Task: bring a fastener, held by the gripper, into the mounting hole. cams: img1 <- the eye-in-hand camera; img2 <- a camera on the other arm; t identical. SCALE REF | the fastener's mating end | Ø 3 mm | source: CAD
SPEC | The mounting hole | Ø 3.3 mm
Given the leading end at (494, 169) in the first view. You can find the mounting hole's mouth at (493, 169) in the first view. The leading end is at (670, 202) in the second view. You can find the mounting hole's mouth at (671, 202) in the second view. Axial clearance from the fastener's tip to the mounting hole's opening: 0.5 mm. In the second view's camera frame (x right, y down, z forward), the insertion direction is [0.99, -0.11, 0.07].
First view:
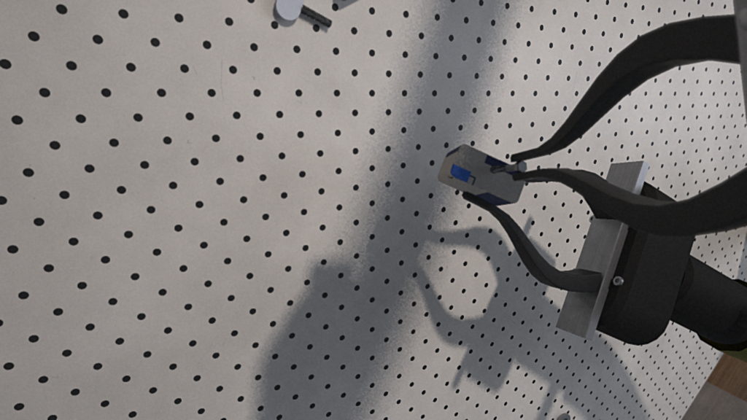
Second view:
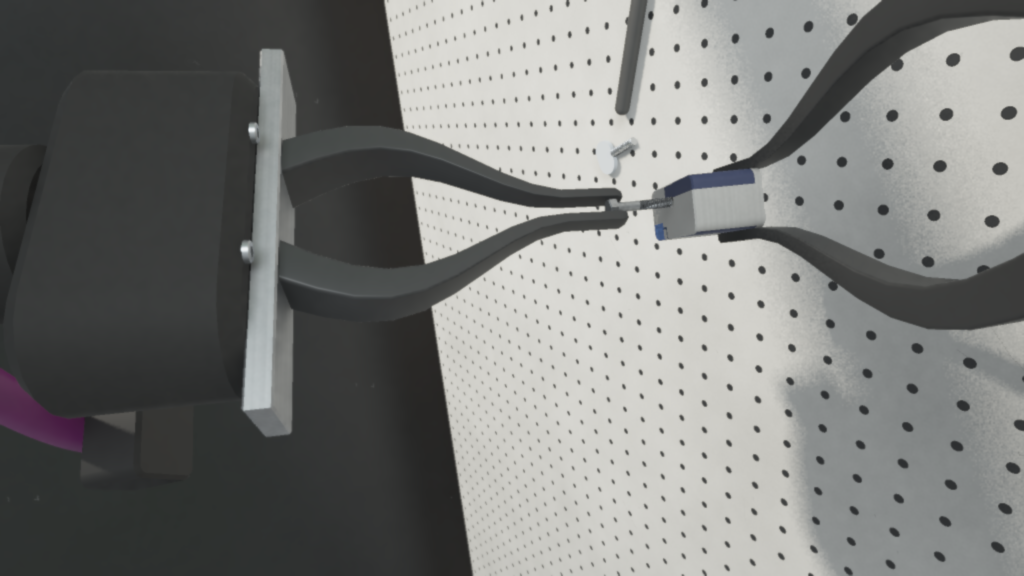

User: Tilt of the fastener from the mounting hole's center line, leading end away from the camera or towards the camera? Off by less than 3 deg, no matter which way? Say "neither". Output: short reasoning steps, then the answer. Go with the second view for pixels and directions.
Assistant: If it were straight, the fastener would be seen about 70° from end-on
It's seen about 60° from end-on
Its tail end leans 70 - 60 = 10° towards the camera, so its leading end points away from the camera
Answer: Away
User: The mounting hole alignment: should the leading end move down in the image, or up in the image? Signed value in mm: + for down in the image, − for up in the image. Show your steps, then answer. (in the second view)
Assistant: Leading end at (670, 202), mounting hole at (671, 202)
Gap along the axis ≈ 0.5 mm
Pushed straight in, it lands at (671, 202)
Its miss has a component of 0.1 px down in the image
Scale that way ≈ 3.44 px/mm
Offset = 0.1 / 3.44 = 0.0 mm
Answer: 0.0
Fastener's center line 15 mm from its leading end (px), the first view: (515, 167)
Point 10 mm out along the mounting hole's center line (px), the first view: (503, 166)
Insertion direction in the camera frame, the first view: [-0.16, 0.06, 0.98]
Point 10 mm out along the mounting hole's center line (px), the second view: (638, 205)
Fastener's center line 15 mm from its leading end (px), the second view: (623, 207)
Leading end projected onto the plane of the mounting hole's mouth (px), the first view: (493, 169)
